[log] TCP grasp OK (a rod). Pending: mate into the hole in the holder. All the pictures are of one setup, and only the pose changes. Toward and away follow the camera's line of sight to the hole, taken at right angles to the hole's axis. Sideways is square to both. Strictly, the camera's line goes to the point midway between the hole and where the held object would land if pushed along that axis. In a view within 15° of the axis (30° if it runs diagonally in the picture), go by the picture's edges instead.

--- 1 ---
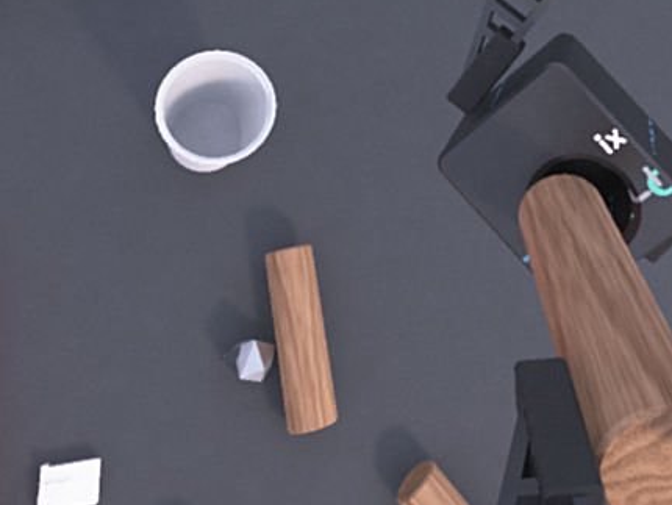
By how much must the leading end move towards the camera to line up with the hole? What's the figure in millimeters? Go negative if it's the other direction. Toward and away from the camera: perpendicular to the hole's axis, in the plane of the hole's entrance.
0.6
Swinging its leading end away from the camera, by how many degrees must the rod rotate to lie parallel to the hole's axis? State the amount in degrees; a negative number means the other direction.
1

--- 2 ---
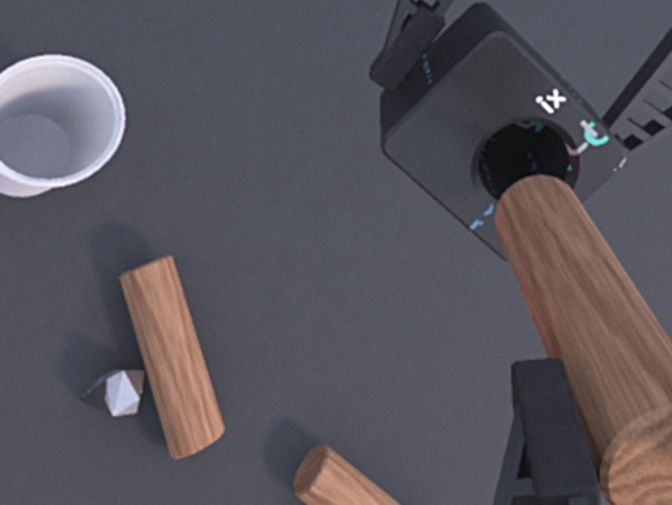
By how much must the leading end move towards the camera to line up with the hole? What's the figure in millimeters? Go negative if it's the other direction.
5.3
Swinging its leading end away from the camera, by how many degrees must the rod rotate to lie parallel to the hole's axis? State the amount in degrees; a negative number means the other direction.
1

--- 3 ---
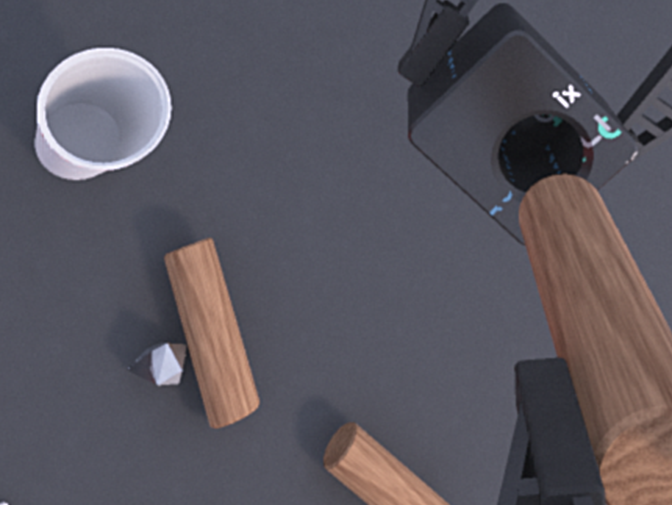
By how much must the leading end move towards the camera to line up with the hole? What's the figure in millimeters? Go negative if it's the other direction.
2.5
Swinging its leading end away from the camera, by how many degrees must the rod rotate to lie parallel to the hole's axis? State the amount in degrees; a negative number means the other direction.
0

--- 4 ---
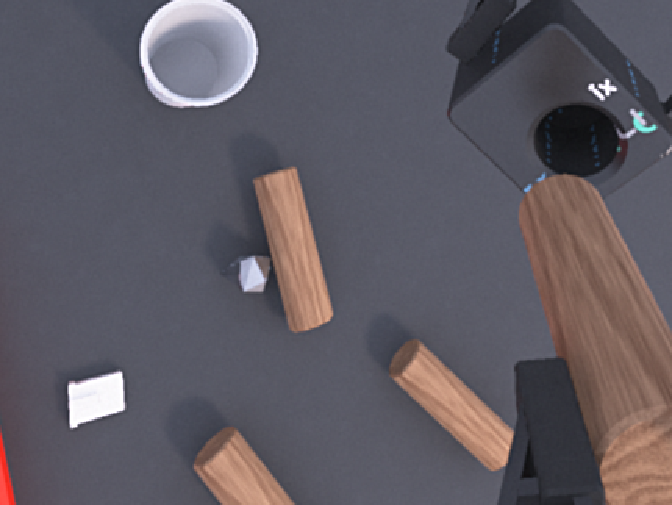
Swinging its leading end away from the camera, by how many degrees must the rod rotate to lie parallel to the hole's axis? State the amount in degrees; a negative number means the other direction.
-6
